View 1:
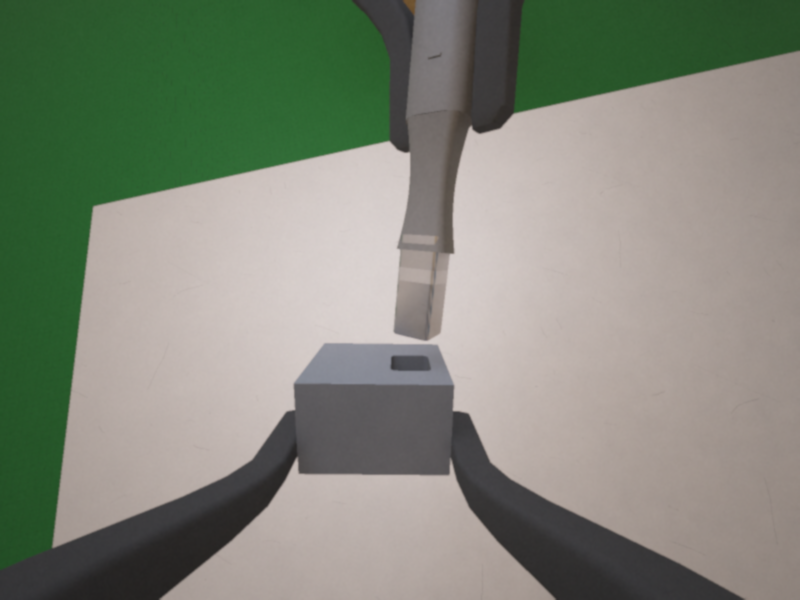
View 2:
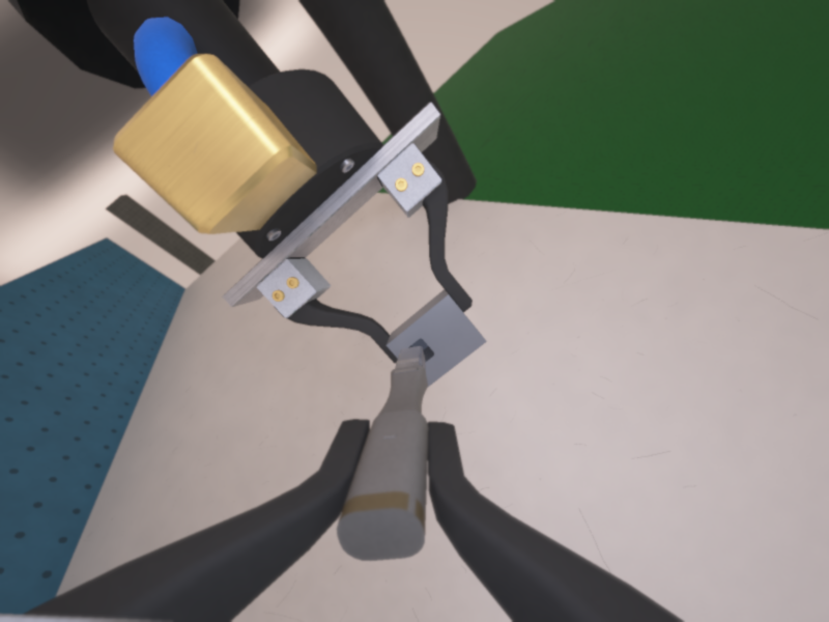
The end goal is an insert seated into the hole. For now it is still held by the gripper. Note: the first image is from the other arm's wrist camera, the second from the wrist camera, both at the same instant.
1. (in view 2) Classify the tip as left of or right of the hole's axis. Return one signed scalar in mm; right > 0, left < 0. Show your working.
Tip at (413, 357), hole at (419, 352)
Gap along the axis ≈ 7.7 mm
Pushed straight in, it lands at (413, 351)
Its miss has a component of 5.9 px left
Scale that way ≈ 2.54 px/mm
Offset = 5.9 / 2.54 = 2.3 mm
Answer: -2.3

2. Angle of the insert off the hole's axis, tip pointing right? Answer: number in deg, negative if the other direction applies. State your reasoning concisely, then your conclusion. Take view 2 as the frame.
Tip at (413, 357)
50 mm back along its center line: (395, 451)
If it were straight, that would be at (406, 438)
The difference has a component of 10.5 px left
At about 4.91 px/mm, that's 10.5 / 4.91 = 2.1 mm
Its tail end leans asin(2.1 / 50) = 2° that way, so its tip points right
Answer: 2

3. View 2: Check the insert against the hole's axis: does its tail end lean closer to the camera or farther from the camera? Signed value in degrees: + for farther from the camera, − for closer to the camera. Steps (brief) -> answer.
Tip at (413, 357)
50 mm back along its center line: (395, 451)
If it were straight, that would be at (406, 438)
The difference has a component of 13.5 px farther from the camera
At about 4.45 px/mm, that's 13.5 / 4.45 = 3.0 mm
Its tail end leans asin(3.0 / 50) = 3° that way, so its tip points closer to the camera
Answer: 3

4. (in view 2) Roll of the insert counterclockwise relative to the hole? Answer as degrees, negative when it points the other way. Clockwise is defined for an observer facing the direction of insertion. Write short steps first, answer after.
Across its tip, its midline runs from (402, 359) to (423, 355)
Matched to the hole, that would run from (405, 363) to (421, 351)
So it's rolled about 29° clockwise
Answer: -29

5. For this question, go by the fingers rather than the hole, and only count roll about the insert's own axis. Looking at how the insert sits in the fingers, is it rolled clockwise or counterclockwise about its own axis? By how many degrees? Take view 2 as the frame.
Counterclockwise, 12°
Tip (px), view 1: (417, 333)
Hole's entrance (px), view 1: (410, 362)
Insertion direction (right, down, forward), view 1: [-0.02, 0.98, 0.18]
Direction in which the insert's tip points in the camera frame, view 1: [-0.09, 0.98, 0.16]
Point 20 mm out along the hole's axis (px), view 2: (419, 372)
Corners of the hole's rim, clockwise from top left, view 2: (403, 351), (421, 337), (435, 354), (418, 368)
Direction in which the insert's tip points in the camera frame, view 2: [0.07, -0.23, 0.97]
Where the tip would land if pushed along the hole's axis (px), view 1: (416, 366)

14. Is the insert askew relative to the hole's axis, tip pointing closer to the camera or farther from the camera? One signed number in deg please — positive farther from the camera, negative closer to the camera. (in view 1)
-1
